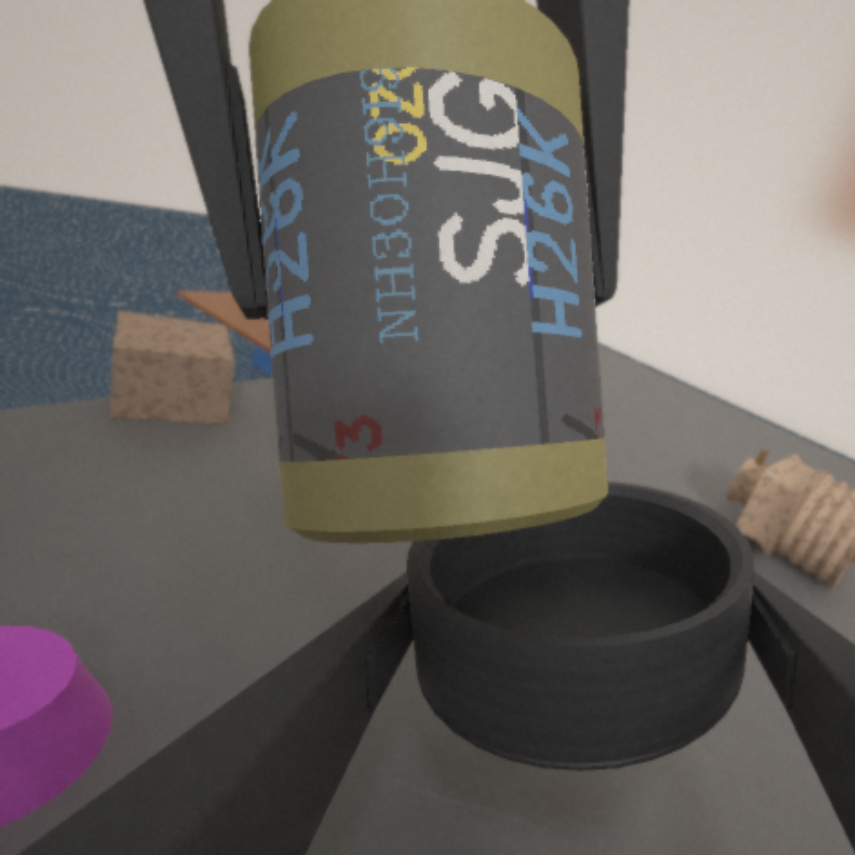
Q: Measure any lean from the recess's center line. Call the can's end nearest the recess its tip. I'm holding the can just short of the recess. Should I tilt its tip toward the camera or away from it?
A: Away from the camera.

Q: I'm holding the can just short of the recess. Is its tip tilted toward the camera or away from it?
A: Toward the camera.

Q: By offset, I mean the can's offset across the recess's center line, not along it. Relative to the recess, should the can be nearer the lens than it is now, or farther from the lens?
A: Farther

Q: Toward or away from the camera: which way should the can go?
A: Away from the camera

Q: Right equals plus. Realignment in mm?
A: 23 mm

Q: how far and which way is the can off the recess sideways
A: 23 mm left

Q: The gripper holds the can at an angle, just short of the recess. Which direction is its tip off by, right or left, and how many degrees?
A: Right, 2.4 degrees

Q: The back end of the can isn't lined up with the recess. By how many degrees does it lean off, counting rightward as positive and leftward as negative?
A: -2.4°
